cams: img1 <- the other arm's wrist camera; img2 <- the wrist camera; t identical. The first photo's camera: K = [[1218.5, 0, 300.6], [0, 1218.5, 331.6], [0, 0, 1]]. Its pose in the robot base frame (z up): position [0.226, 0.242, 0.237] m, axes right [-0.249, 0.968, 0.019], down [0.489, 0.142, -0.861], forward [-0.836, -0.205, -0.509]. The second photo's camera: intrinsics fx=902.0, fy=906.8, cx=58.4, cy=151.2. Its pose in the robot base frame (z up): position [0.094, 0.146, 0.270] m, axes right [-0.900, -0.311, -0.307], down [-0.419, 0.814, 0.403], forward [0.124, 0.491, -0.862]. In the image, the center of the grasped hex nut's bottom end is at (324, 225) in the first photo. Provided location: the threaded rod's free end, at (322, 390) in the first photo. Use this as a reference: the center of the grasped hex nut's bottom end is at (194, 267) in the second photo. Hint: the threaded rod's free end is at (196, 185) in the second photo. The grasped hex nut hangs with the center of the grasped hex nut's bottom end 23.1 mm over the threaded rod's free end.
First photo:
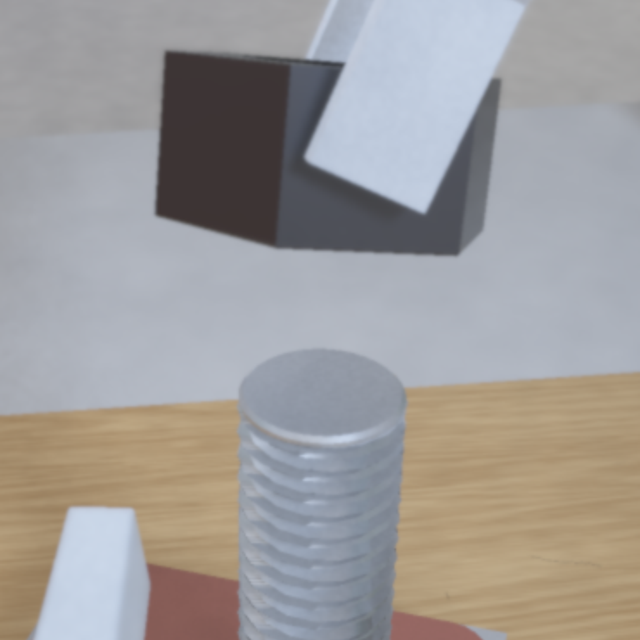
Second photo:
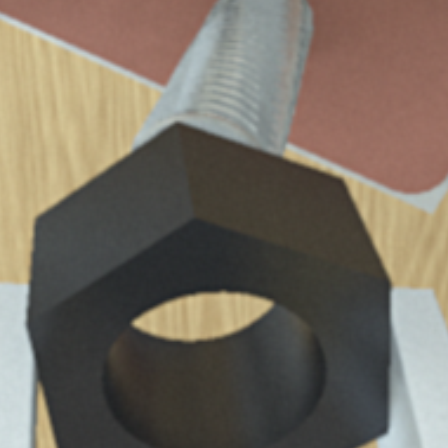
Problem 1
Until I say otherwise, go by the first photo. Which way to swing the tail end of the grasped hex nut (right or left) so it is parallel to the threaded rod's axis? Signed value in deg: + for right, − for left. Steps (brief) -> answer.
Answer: Leading end at (324, 225)
20 mm back along its center line: (339, 67)
If it were straight, that would be at (329, 75)
The difference has a component of 9.8 px right
At about 8.09 px/mm, that's 9.8 / 8.09 = 1.2 mm
Its tail end leans asin(1.2 / 20) = 3° that way, so its leading end points left
So: -3
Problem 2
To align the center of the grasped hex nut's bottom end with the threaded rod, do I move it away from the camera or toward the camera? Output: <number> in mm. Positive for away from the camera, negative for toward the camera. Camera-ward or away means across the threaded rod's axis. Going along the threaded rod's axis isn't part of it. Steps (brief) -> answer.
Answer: The first photo: leading end at (324, 225), threaded rod at (322, 390)
The second photo: leading end at (194, 267), threaded rod at (196, 185)
Let g be the gap along the axis, d the offset away from the first photo's camera, and s the offset to the right in the first photo
s ≈ -0.4 mm
In the first photo it looks 21.4 mm out along the axis: 0.84 g + 0.55 d = 21.4
In the second photo it looks 3.6 mm across the axis (right is positive): 0.99 d + 0.16 s = 3.6
Solving: g = 23.1 mm, d = 3.7 mm
So: -3.7
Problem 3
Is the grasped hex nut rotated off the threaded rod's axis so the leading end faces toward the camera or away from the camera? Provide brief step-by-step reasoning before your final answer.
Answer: If it were straight, the grasped hex nut would be seen about 64° from end-on
It's seen about 81° from end-on
Its tail end leans 81 - 64 = 17° away from the camera, so its leading end points toward the camera
So: toward
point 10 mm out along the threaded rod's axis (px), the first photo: (324, 327)
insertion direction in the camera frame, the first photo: [-0.02, 0.86, 0.51]
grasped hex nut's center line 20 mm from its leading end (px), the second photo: (213, 378)
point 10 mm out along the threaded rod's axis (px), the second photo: (184, 216)
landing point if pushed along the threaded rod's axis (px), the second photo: (221, 189)
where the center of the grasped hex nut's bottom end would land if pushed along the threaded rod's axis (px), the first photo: (319, 375)
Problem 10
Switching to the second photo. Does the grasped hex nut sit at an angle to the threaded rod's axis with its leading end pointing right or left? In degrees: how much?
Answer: left, 17°
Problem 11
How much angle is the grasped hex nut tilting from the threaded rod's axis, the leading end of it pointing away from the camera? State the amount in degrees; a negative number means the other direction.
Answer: -1
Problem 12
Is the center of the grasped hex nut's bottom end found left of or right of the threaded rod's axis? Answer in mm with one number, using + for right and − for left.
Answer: 3.7
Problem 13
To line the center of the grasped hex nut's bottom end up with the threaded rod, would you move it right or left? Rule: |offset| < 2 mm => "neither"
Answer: left
